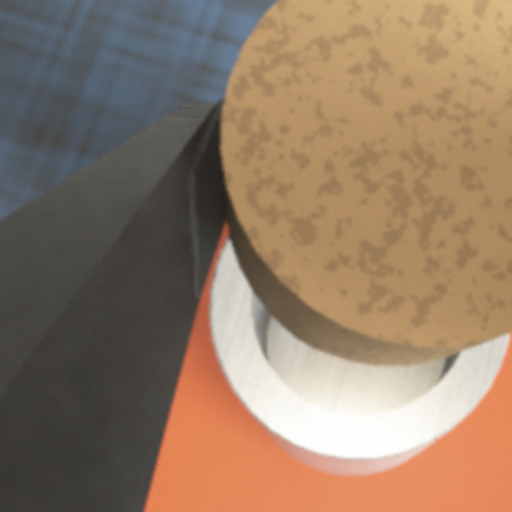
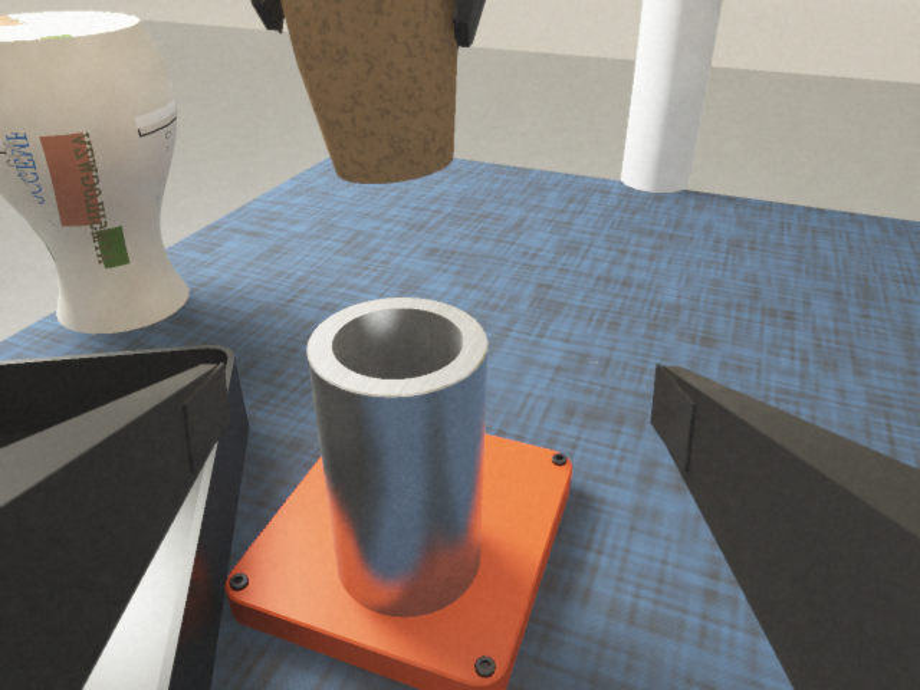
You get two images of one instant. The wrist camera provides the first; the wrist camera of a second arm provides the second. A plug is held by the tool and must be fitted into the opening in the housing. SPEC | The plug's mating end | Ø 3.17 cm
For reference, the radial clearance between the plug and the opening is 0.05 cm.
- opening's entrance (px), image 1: (362, 301)
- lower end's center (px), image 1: (361, 245)
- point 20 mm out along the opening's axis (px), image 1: (366, 276)
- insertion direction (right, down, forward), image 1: [-0.08, 0.34, 0.94]
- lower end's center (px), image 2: (394, 163)
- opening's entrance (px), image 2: (397, 341)
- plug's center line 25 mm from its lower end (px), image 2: (375, 37)
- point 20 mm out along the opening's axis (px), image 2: (394, 268)
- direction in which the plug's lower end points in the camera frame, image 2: [0.10, 0.84, 0.54]
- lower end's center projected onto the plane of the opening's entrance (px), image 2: (402, 339)
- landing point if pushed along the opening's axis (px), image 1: (355, 306)

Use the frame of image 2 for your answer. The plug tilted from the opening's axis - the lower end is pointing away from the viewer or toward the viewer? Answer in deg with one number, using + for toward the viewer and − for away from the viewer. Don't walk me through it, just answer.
+1

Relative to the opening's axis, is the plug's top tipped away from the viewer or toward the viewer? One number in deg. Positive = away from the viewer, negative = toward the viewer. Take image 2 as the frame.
+1

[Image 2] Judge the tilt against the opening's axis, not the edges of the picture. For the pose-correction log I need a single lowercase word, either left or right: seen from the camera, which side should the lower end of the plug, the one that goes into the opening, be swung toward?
left

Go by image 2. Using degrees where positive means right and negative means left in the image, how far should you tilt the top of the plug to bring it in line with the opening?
6°

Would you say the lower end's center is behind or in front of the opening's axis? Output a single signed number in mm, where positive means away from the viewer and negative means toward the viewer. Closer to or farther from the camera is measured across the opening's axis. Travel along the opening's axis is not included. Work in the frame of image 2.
+1
